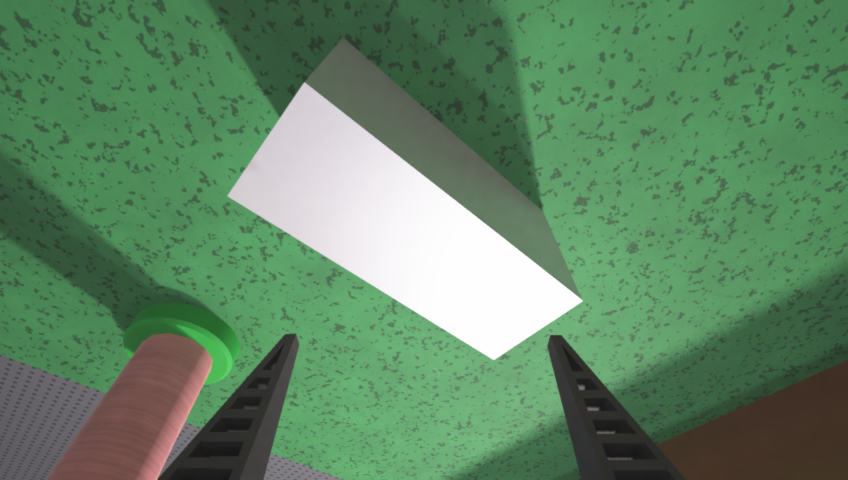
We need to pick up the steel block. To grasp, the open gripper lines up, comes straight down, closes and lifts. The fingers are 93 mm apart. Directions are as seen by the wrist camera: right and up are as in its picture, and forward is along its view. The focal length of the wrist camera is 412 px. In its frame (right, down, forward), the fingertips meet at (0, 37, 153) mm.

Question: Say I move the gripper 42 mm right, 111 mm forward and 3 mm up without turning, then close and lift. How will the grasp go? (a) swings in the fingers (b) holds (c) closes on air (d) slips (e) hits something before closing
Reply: d

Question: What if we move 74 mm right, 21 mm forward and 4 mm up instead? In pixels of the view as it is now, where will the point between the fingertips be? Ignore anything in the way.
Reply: (597, 317)

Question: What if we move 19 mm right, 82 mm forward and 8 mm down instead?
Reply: (457, 318)

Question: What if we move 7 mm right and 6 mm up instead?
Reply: (441, 324)

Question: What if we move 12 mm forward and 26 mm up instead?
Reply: (423, 266)

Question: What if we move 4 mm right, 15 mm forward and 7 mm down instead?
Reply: (433, 348)

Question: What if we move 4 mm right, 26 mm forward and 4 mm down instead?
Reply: (432, 335)

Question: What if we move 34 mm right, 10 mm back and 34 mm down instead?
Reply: (521, 445)

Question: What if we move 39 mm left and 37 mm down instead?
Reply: (318, 438)
